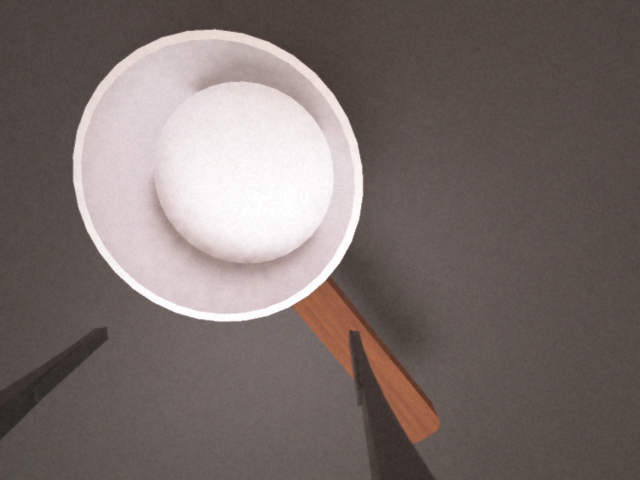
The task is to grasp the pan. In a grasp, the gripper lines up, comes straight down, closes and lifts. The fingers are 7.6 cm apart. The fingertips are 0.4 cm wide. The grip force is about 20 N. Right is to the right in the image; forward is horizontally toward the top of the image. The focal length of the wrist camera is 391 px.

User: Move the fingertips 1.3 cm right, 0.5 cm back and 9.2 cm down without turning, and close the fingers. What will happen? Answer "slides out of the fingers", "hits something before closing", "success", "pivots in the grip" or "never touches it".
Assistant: pivots in the grip

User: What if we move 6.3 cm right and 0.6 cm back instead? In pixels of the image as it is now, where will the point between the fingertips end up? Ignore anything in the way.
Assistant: (426, 351)

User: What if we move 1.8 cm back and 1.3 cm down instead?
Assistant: (240, 364)

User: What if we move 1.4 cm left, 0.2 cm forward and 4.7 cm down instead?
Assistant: (220, 278)

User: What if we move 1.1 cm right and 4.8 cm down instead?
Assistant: (279, 282)
